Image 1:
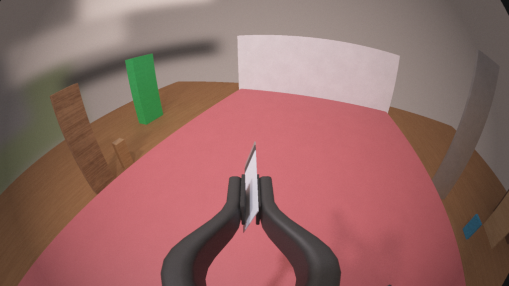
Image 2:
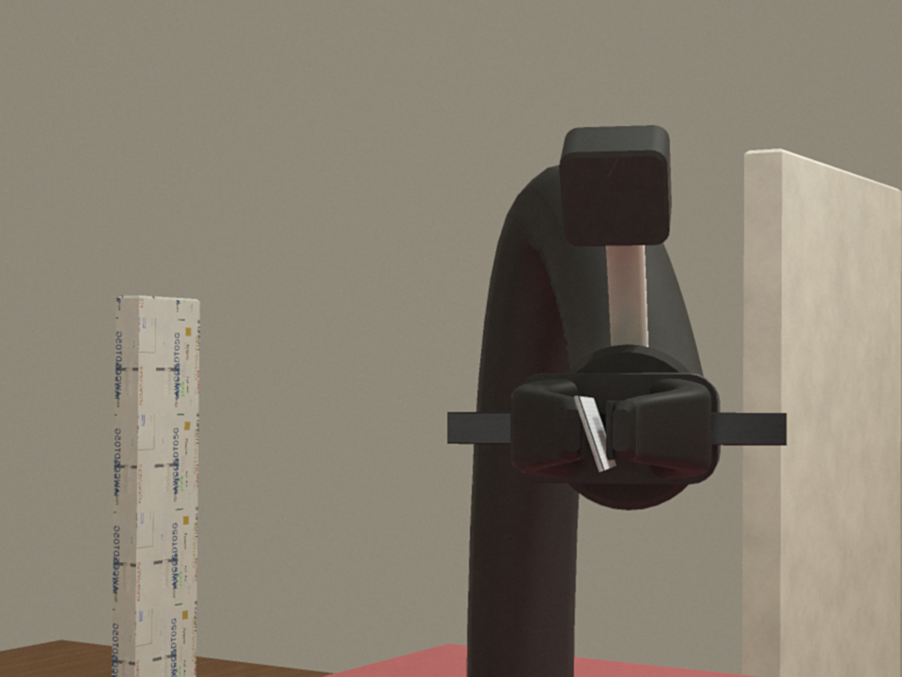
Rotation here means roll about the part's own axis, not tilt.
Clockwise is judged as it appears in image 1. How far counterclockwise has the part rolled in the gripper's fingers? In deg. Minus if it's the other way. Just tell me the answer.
-18.7
